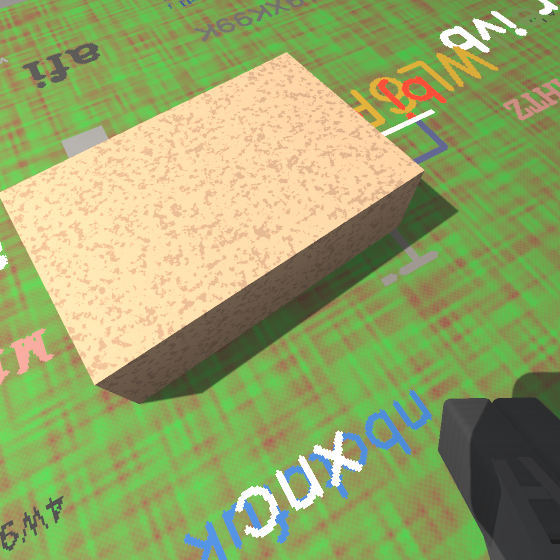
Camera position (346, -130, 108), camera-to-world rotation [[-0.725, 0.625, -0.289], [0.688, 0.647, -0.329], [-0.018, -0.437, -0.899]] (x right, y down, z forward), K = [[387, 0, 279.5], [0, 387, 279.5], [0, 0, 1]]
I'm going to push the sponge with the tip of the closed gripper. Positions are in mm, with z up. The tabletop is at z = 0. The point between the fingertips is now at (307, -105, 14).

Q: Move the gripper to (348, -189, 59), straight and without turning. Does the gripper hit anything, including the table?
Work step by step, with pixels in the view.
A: Path of the gripper's tip: (486, 425) to (25, 184)
Height above the table: 14 mm to 59 mm
Nothing is in the way.
Answer: No.

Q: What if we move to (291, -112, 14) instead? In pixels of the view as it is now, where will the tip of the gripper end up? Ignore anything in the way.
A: (497, 355)
